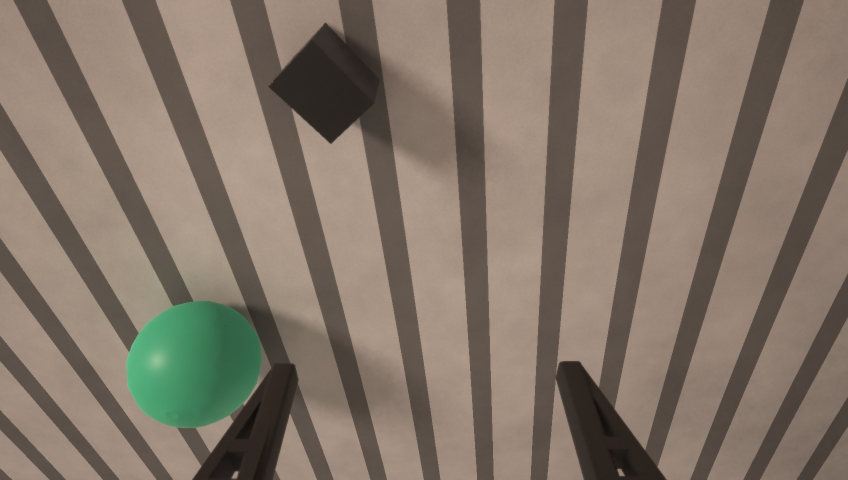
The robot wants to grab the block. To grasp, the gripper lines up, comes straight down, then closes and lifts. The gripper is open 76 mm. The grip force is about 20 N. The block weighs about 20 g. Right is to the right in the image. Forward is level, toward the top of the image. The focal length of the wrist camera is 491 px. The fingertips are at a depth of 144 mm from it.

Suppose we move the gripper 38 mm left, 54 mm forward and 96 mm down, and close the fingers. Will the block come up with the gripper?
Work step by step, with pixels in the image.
Open fingertips: (232, 84) and (426, 82)
Their height above the table: 18 mm
Way in: clear.
The fingers overlap it by 12 mm from their tips.
Width at the pads: 37 mm
Once gripped, the pads press on it about 5° from head-on.
Weight: about 20 g
Center of mass: (328, 82), 1 mm horizontally from the middle of where it's gripped
The pads can hold that.
Answer: Yes

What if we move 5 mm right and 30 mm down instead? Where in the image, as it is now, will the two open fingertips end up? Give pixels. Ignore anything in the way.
(328, 303) and (550, 301)

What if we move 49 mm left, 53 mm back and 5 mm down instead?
(187, 459) and (397, 457)

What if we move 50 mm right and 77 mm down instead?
(452, 226) and (632, 225)

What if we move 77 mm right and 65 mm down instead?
(523, 243) and (712, 241)

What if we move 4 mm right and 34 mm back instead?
(325, 439) and (554, 437)

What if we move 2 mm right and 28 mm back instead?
(315, 428) and (549, 427)
